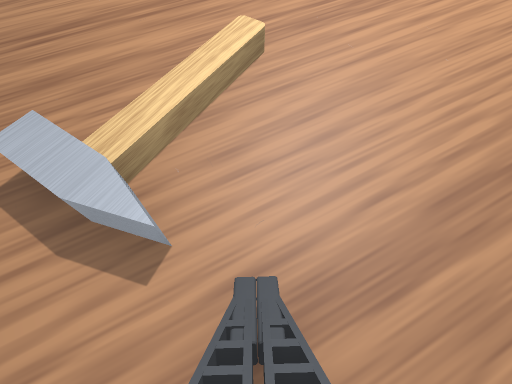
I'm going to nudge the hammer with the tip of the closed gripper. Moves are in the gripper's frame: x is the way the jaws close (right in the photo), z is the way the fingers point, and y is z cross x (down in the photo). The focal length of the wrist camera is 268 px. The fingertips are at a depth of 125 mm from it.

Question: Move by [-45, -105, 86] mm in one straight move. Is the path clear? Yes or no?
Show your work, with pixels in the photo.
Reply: Path of the gripper's tip: [256, 286] to [175, 51]
Height above the table: 11 mm to 42 mm
Nothing is in the way.
Answer: Yes

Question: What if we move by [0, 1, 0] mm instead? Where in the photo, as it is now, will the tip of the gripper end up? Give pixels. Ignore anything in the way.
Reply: [256, 287]
